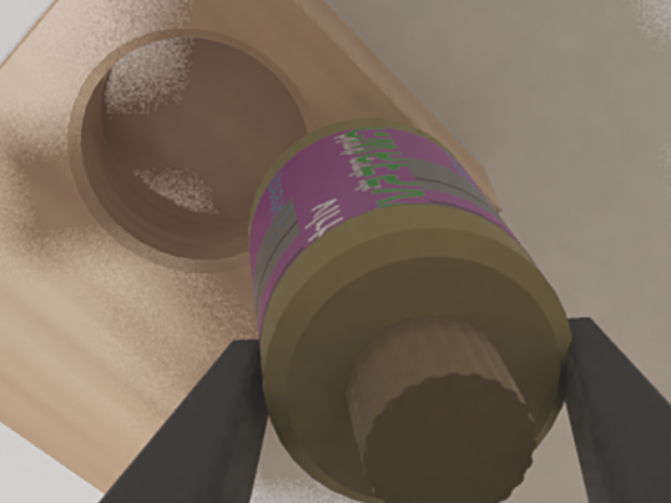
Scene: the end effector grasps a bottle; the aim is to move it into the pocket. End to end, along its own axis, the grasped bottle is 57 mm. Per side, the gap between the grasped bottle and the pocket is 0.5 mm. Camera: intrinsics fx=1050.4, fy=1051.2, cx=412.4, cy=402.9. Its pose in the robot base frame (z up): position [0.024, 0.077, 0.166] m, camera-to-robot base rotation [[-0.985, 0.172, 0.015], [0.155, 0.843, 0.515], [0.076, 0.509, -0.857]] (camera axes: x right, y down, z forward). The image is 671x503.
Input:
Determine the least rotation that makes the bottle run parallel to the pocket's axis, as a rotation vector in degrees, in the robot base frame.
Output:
[-1, 6, 0]
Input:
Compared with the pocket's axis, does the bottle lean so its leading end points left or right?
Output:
Left
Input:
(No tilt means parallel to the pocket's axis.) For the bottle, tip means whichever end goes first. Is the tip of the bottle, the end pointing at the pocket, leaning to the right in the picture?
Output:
No
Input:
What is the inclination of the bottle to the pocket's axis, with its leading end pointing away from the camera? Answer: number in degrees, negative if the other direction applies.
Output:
2
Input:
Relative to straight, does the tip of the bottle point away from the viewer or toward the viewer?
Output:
away
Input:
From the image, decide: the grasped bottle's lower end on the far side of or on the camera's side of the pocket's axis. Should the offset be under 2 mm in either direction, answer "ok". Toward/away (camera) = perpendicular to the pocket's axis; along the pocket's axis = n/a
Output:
Far side
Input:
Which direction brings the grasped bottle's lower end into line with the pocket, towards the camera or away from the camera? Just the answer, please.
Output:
Towards
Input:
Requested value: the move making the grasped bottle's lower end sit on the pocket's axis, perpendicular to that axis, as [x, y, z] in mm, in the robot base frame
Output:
[21.6, -9.8, 0.0]
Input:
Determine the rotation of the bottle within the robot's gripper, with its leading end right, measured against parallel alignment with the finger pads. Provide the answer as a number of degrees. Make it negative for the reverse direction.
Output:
-10
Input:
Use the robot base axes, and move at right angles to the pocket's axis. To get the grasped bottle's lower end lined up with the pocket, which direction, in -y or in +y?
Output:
-y
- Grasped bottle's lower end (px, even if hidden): [364, 230]
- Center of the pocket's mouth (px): [196, 158]
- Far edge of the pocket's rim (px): [190, 263]
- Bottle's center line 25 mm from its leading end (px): [393, 304]
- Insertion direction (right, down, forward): [-0.08, -0.51, 0.86]
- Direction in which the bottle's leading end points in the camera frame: [-0.17, -0.48, 0.86]
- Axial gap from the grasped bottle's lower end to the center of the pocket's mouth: 13.1 mm
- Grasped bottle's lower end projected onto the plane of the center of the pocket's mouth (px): [361, 197]
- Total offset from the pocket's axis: 23.7 mm
